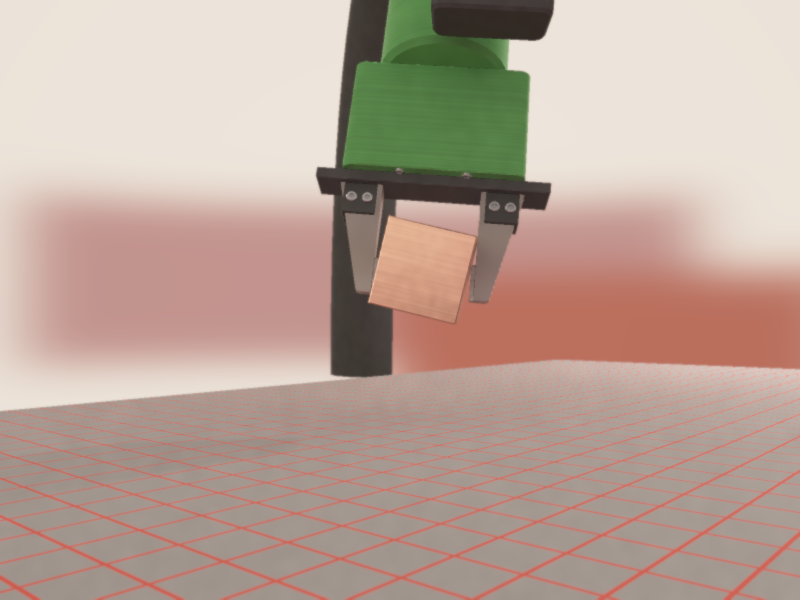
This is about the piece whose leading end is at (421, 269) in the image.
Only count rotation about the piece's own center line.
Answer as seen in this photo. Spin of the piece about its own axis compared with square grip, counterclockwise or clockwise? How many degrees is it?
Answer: 9 degrees clockwise

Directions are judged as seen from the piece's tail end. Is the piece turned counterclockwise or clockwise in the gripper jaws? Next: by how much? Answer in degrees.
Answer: 9 degrees counterclockwise

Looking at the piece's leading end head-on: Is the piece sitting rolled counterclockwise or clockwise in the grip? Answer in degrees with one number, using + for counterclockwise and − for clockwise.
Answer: -9
